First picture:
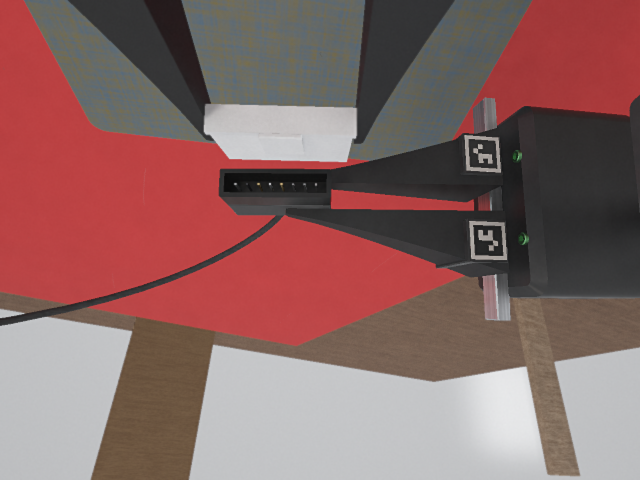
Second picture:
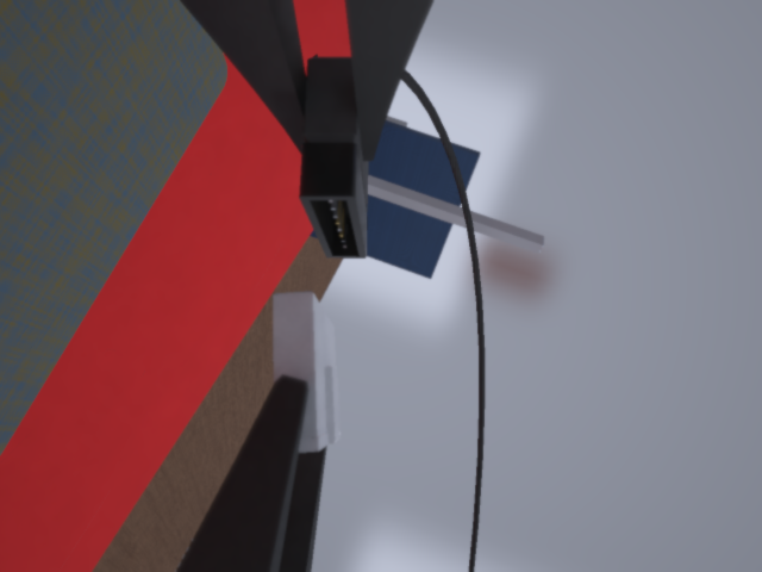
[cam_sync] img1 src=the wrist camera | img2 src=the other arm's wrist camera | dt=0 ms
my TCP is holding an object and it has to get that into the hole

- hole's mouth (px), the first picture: [275, 182]
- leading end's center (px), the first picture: [288, 150]
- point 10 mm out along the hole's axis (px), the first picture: [271, 174]
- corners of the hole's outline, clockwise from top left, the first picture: [224, 172], [326, 173], [326, 192], [223, 192]
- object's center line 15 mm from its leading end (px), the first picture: [284, 134]
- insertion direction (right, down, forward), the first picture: [0.01, 0.17, 0.99]
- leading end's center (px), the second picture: [309, 312]
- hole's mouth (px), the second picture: [338, 233]
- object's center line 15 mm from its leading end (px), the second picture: [311, 387]
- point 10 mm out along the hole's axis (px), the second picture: [336, 275]
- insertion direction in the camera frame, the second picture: [0.01, -0.97, 0.24]
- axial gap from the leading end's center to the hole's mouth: 20 mm
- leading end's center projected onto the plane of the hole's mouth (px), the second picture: [313, 222]
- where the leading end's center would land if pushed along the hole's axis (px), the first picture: [293, 170]
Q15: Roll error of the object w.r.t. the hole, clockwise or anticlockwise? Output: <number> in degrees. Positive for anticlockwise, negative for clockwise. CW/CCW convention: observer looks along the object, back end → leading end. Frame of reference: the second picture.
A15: -1
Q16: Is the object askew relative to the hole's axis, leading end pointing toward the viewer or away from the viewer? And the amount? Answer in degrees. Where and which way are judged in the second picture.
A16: away, 1°
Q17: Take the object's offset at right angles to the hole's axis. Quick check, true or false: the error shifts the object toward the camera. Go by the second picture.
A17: True
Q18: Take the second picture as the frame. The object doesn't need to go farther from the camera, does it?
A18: Yes, it does.
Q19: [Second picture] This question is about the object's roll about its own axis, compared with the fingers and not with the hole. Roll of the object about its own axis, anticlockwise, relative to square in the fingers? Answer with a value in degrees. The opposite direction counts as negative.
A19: 0
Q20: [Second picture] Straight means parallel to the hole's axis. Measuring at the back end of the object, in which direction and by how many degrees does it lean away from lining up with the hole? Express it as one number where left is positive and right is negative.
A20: -4°
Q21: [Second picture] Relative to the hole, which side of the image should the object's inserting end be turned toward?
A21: Right
